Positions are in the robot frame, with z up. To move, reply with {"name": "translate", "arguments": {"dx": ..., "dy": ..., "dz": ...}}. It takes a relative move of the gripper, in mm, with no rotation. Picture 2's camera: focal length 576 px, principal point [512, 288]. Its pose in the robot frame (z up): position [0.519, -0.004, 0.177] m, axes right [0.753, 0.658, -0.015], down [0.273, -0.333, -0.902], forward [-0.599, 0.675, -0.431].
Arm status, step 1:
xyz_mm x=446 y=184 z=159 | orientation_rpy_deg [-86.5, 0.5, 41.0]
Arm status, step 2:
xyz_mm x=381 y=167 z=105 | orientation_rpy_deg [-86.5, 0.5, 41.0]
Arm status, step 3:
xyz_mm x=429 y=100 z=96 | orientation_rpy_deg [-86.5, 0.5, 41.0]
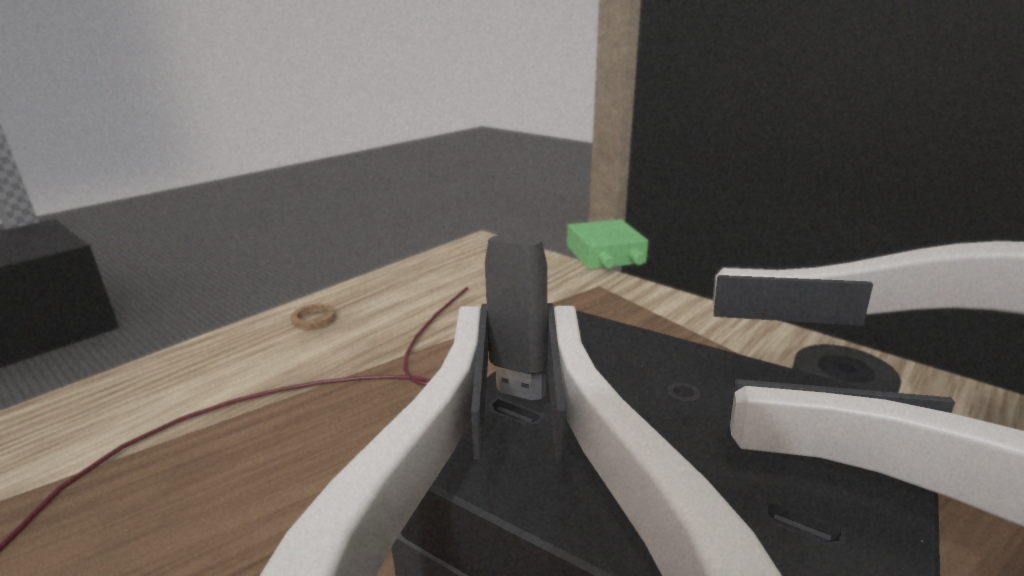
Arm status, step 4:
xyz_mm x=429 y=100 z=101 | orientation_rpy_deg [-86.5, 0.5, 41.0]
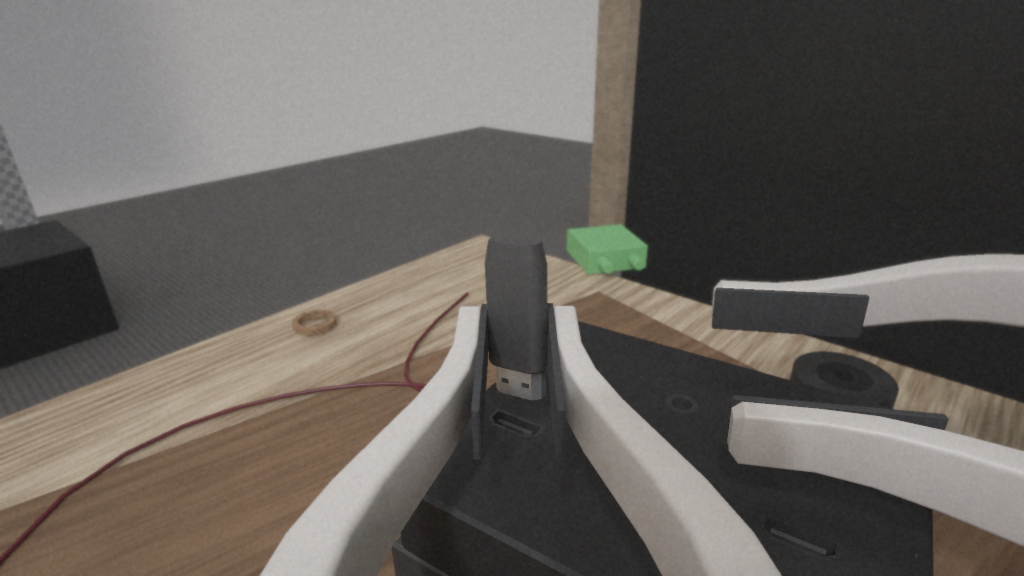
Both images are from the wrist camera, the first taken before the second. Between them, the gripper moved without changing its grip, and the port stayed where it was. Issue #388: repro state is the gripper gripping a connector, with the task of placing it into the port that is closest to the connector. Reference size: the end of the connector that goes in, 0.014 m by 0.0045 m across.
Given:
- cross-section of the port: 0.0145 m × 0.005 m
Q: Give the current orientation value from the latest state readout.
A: [-86.5, 0.5, 41.0]
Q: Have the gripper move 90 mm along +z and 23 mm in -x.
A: {"name": "translate", "arguments": {"dx": -23, "dy": 0, "dz": 90}}
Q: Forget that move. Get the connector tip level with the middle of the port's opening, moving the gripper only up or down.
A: {"name": "translate", "arguments": {"dx": 0, "dy": 0, "dz": -11}}
